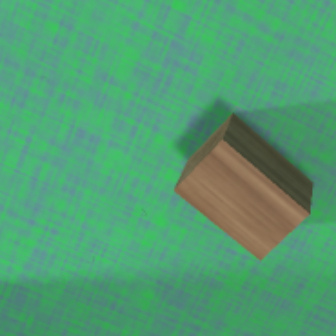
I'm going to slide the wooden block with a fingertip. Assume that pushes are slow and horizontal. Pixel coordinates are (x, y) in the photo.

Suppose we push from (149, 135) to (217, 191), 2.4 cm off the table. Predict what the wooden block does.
It slides, and turns counterclockwise by about 10° (seen from above).

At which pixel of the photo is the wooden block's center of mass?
(246, 186)

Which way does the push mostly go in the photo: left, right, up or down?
right
